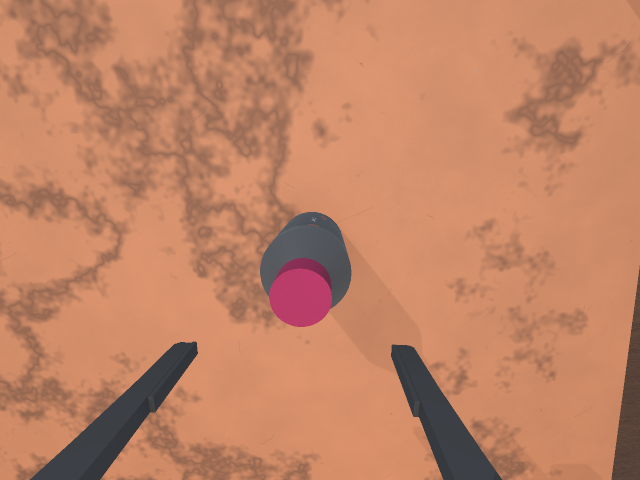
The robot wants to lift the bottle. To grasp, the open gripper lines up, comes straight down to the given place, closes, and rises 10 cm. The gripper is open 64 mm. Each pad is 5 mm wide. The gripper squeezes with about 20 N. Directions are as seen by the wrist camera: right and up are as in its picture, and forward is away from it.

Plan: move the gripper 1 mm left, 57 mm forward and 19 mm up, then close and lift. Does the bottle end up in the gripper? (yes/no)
yes

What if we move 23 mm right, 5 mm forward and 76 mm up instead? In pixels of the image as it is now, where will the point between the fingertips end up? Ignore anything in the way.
[362, 125]

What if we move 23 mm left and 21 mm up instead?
[223, 283]
